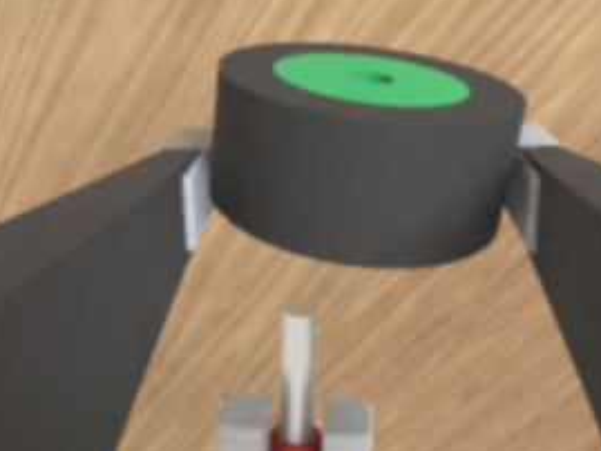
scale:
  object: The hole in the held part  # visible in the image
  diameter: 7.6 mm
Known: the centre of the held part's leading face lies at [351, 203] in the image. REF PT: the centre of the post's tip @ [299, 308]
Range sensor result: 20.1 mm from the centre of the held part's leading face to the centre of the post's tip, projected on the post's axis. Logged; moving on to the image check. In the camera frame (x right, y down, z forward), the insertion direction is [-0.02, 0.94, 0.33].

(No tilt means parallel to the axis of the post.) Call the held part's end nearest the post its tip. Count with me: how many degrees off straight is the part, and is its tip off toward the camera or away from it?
3 degrees, away from the camera.
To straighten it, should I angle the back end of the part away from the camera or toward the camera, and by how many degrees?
Away from the camera, 3 degrees
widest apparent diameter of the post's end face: 36 px
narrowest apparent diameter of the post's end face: 16 px
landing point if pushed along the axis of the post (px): [346, 310]
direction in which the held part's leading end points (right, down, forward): [-0.10, 0.92, 0.38]
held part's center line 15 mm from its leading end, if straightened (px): [356, 117]
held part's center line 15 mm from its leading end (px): [364, 118]
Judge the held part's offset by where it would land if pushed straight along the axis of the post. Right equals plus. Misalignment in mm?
8.3 mm
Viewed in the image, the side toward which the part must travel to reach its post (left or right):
Left
